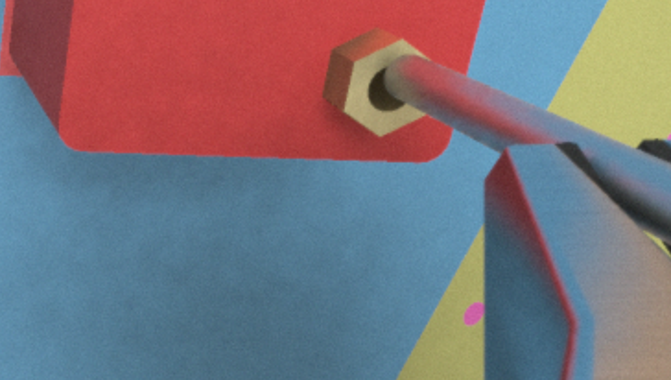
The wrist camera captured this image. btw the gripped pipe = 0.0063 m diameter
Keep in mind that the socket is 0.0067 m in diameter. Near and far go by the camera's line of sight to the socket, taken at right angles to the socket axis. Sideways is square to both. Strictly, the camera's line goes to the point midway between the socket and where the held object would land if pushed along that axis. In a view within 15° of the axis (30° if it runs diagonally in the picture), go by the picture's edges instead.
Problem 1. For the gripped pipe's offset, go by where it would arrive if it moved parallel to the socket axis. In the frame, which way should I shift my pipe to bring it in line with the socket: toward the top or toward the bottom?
bottom
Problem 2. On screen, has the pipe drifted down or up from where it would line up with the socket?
Up
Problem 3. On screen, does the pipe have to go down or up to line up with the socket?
Down
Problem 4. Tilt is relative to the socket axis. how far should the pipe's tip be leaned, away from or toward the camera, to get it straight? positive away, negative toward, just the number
-5.8°
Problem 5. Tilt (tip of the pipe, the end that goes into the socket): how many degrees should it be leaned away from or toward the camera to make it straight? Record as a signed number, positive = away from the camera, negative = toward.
-5.8°
